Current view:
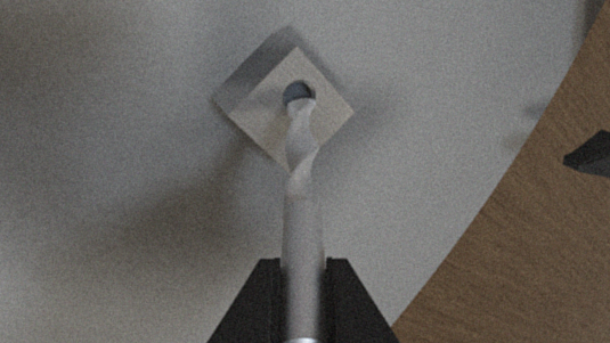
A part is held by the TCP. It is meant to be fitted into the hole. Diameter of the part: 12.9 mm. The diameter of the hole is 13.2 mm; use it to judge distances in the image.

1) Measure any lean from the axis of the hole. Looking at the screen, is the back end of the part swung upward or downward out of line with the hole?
downward
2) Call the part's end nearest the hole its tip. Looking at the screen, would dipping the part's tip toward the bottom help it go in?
Yes
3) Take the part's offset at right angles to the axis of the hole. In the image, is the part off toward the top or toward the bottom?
Bottom
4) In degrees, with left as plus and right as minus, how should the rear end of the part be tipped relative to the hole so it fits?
-21°
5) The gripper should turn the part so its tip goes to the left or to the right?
So the tip goes to the left.
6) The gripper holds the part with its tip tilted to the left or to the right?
The tip is tilted to the right.
